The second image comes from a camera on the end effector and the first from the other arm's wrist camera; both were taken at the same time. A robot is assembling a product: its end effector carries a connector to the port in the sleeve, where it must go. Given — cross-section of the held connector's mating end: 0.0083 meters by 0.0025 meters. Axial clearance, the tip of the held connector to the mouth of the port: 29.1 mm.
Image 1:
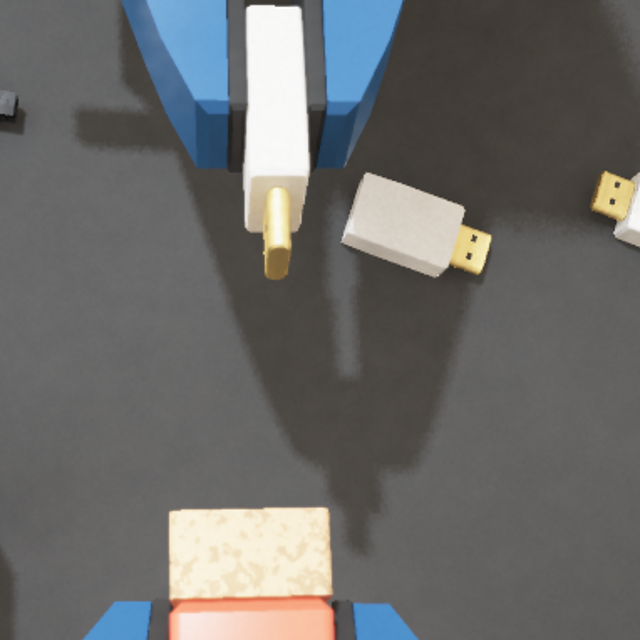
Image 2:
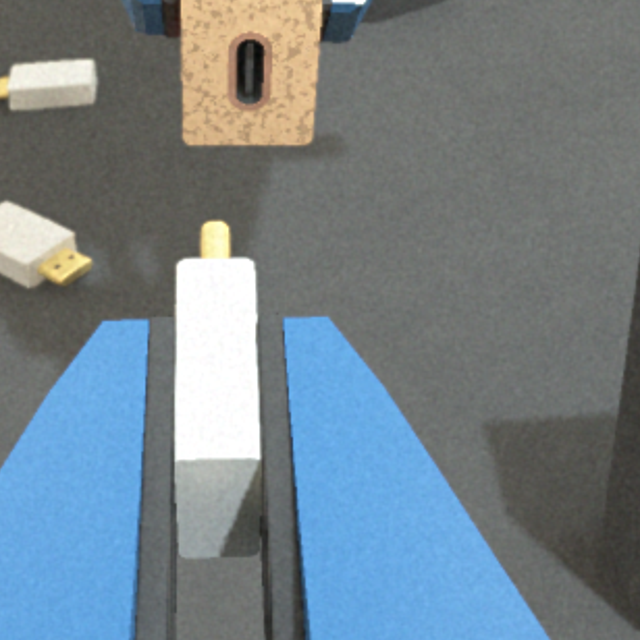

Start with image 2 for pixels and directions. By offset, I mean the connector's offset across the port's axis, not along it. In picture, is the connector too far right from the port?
No
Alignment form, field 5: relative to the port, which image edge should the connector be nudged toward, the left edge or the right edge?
Right edge
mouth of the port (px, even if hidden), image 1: (247, 530)
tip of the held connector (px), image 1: (277, 264)
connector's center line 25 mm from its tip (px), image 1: (270, 62)
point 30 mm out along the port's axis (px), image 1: (240, 259)
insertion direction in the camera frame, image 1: [0.03, 0.98, -0.22]
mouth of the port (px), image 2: (249, 72)
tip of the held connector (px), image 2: (215, 252)
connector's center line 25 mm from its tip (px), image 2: (218, 485)
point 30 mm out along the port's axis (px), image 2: (260, 264)
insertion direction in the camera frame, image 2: [-0.03, -0.65, 0.76]
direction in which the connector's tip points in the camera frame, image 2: [-0.03, -0.65, 0.76]
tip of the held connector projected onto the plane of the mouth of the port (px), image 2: (212, 67)
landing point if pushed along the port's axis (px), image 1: (287, 528)
